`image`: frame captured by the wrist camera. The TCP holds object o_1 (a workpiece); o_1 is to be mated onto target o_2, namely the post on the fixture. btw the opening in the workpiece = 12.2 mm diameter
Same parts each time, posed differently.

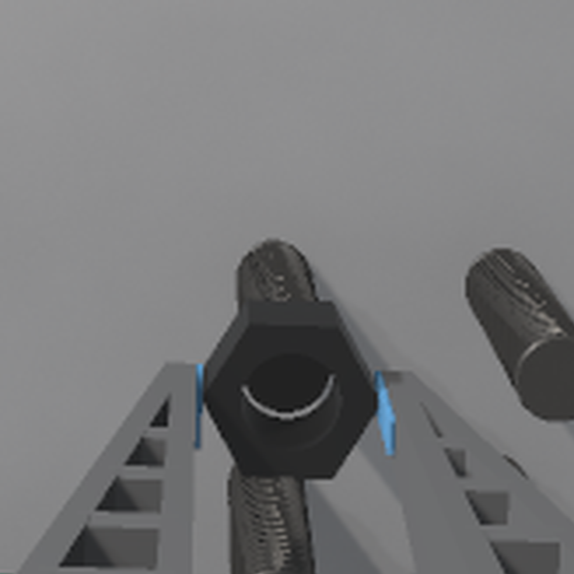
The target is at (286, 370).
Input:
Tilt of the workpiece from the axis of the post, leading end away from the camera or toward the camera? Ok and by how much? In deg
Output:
0°
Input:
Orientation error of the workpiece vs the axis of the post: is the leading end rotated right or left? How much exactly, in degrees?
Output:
0°
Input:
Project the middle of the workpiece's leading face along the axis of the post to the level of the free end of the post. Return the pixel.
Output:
(286, 370)
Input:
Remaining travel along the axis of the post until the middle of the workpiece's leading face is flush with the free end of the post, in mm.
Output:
0.5 mm

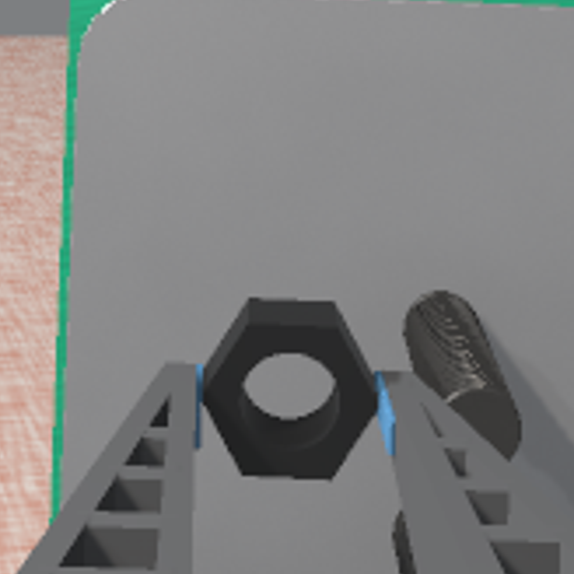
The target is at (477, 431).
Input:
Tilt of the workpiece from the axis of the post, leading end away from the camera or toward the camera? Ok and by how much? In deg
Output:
0°
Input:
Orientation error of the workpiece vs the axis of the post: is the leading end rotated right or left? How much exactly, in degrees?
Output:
0°
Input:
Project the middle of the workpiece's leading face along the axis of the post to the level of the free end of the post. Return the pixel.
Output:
(288, 371)
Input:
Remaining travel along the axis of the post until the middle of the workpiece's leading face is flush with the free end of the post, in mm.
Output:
0.2 mm

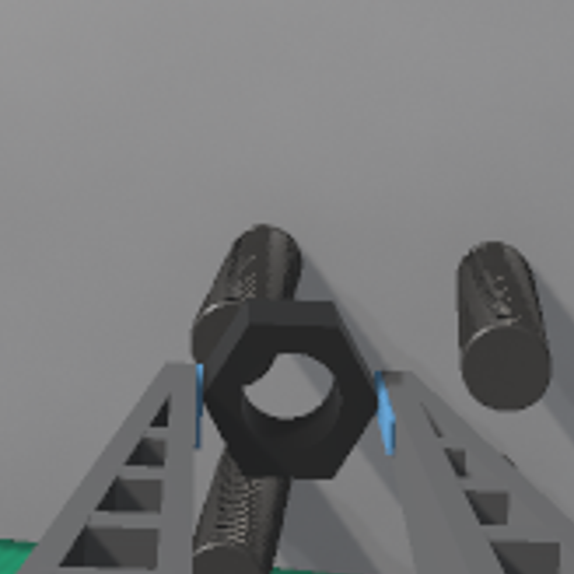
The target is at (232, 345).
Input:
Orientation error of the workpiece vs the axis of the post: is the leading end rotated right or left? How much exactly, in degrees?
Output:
Left, 8°
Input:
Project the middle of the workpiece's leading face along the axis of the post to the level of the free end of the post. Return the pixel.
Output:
(289, 364)
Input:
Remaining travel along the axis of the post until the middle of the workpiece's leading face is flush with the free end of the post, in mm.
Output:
2.8 mm

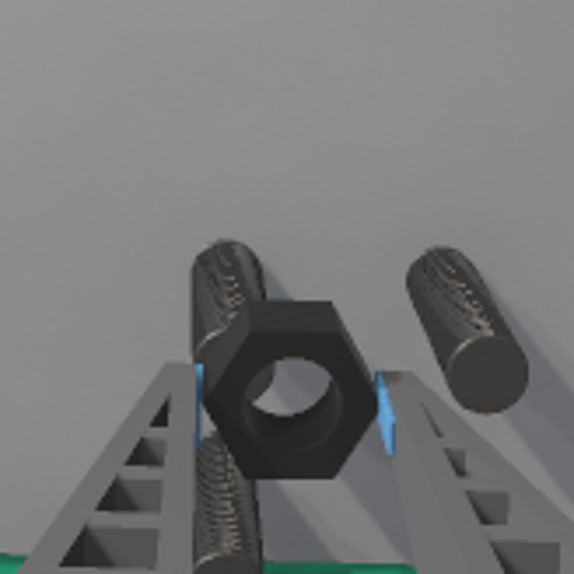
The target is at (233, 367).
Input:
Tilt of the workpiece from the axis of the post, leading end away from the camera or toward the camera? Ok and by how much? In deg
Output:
Toward, 3°
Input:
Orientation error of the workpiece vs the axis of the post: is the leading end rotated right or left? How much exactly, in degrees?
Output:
Left, 1°
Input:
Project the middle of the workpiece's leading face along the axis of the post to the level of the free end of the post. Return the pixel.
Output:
(278, 329)
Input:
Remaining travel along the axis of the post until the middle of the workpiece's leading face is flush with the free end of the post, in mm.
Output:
14.4 mm

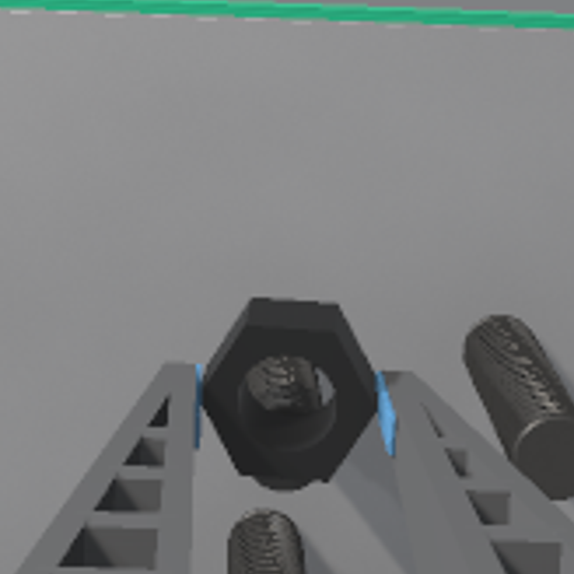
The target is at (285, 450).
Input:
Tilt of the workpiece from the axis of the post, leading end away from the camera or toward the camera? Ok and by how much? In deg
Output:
Toward, 1°
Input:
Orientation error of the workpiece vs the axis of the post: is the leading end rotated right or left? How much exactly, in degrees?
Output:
Right, 7°
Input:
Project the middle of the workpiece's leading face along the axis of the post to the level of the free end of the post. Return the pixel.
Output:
(291, 367)
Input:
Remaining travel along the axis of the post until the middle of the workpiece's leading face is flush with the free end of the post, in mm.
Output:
1.3 mm

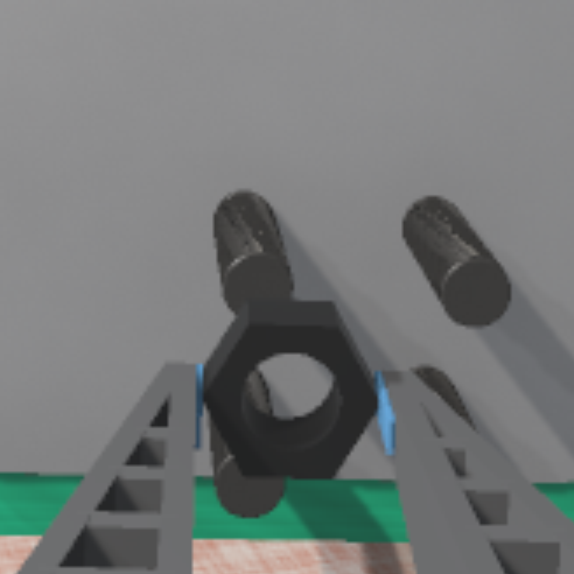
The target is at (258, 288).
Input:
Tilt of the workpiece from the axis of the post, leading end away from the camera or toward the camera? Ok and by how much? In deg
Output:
Away, 1°
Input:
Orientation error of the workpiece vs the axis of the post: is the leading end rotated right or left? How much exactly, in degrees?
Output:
Right, 2°
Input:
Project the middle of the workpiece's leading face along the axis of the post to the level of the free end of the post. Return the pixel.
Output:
(261, 261)
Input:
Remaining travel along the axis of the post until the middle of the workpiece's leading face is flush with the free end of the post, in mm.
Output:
49.0 mm
